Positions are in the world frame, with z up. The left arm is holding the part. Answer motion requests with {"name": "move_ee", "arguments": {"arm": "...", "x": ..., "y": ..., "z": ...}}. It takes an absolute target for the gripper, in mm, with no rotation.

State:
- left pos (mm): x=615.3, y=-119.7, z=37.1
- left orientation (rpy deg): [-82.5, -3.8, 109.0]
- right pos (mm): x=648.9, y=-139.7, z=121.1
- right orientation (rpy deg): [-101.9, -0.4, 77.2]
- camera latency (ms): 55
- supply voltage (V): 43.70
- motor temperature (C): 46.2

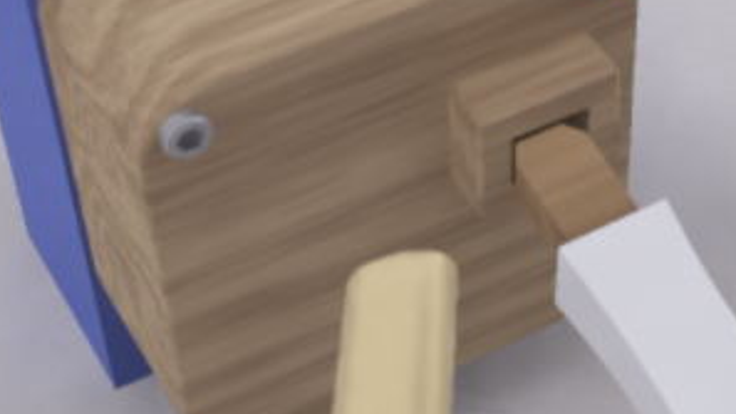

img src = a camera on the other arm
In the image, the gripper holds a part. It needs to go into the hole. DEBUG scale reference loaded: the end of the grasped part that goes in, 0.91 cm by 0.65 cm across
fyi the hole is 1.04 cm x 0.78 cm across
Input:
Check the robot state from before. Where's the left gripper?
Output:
x=615.3, y=-119.7, z=37.1
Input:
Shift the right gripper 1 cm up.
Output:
{"name": "move_ee", "arguments": {"arm": "right", "x": 648.9, "y": -139.7, "z": 131.1}}
